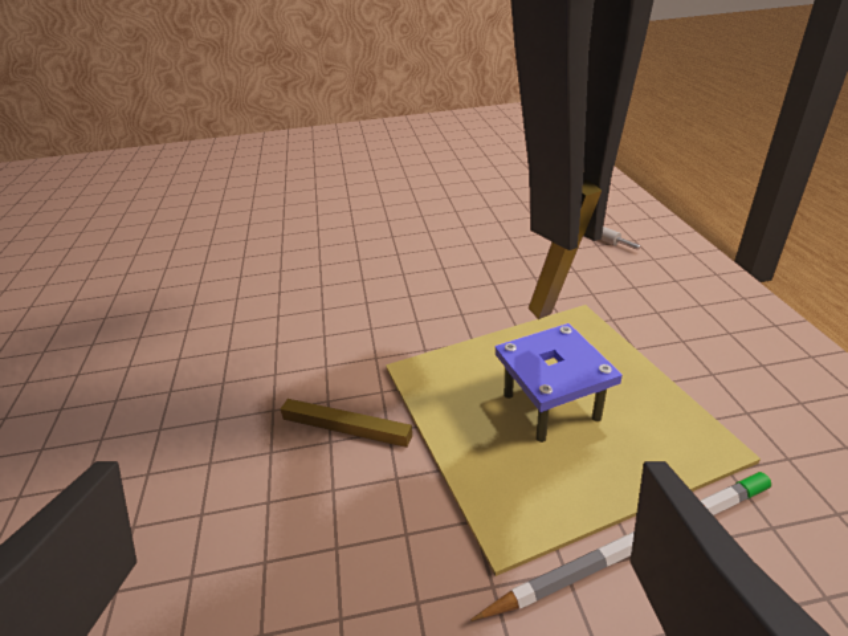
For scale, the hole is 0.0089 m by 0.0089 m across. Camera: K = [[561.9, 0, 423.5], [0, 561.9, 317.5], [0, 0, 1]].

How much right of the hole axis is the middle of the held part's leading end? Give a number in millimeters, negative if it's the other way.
-7.3
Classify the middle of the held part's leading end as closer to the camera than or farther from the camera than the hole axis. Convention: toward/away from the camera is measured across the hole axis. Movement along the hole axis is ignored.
Farther
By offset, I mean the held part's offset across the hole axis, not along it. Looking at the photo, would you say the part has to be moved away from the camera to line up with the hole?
No
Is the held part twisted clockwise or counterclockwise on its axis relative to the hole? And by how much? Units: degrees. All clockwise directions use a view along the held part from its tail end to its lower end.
Can't tell exactly from this view: somewhere between 16 deg clockwise and 13 deg counterclockwise. A closer look or another angle would help.
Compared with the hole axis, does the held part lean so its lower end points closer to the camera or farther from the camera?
Farther
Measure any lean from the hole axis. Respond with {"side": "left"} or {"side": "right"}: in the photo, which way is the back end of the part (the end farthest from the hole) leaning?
{"side": "right"}
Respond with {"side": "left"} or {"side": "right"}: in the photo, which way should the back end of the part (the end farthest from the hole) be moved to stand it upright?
{"side": "left"}
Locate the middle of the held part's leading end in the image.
(539, 311)
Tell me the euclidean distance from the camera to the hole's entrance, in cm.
27.2 cm
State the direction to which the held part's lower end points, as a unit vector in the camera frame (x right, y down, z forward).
[-0.10, 0.66, 0.74]
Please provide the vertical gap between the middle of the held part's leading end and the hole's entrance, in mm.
21.5 mm
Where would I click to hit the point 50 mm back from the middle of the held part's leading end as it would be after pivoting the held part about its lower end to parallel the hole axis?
(547, 211)
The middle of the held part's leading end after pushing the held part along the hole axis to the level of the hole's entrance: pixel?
(536, 347)
